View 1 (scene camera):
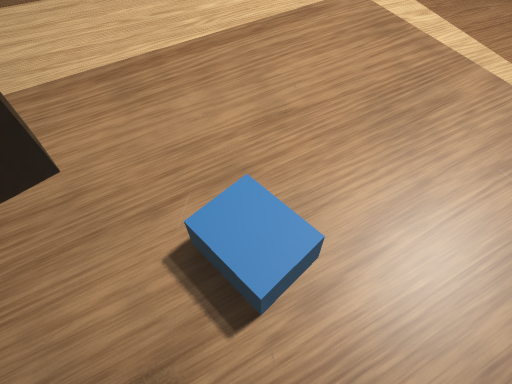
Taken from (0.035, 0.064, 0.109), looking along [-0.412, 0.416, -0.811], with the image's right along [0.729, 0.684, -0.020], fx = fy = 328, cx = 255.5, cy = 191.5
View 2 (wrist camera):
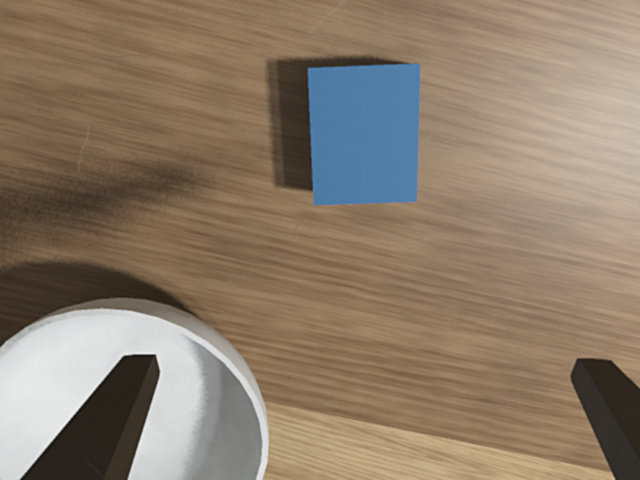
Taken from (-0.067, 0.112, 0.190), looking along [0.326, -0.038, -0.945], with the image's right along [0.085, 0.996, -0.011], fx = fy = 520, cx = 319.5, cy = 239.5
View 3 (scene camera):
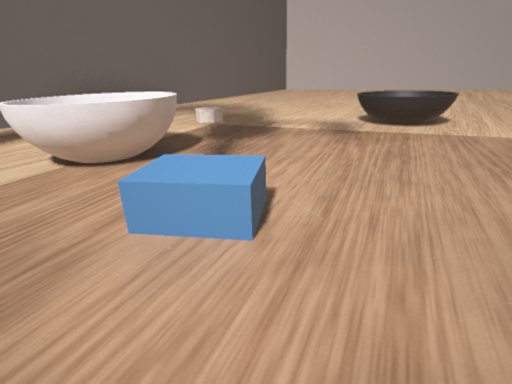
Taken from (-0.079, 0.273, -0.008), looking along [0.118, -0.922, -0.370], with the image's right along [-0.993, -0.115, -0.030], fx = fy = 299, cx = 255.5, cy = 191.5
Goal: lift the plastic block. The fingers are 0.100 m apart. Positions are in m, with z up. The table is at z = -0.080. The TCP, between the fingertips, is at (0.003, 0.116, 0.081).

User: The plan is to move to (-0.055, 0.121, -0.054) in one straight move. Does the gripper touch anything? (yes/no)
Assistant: no

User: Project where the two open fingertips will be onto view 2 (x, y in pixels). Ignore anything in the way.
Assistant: (236, 84) and (458, 86)

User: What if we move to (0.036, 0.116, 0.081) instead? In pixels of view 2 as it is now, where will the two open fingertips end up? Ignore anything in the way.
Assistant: (181, 472) and (564, 476)
